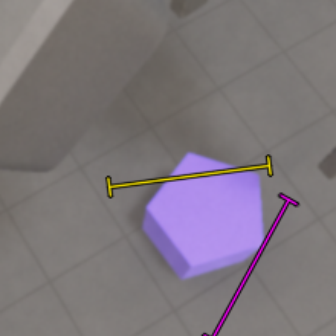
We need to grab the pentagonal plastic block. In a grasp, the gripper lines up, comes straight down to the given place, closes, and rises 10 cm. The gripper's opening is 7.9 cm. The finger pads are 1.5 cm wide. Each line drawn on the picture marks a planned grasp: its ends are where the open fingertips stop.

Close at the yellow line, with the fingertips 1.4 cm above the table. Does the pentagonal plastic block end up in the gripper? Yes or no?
No
